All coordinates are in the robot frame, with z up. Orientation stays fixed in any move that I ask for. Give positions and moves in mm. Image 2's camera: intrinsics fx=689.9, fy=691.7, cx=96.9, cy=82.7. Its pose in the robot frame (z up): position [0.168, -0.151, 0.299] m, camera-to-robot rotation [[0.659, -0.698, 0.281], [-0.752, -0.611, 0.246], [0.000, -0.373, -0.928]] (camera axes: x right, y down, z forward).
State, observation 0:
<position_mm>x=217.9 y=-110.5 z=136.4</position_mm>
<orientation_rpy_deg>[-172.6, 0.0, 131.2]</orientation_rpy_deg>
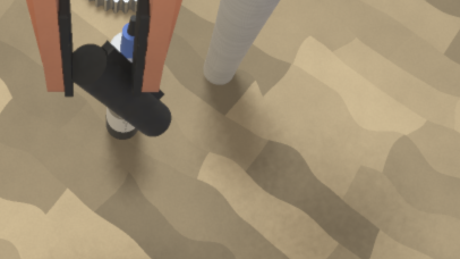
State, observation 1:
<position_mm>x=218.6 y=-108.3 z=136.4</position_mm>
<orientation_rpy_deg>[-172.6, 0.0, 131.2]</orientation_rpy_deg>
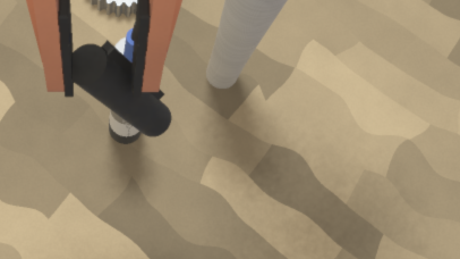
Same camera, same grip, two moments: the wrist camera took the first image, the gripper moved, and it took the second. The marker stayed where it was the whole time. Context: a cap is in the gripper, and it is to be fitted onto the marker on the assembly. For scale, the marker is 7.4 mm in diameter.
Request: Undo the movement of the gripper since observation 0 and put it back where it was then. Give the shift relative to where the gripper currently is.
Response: x=-0.7 y=-2.2 z=0.0

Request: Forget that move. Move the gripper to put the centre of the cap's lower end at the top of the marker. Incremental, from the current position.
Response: x=21.8 y=24.5 z=-2.3

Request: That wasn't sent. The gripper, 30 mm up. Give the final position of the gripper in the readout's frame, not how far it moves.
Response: x=218.6 y=-108.3 z=166.4
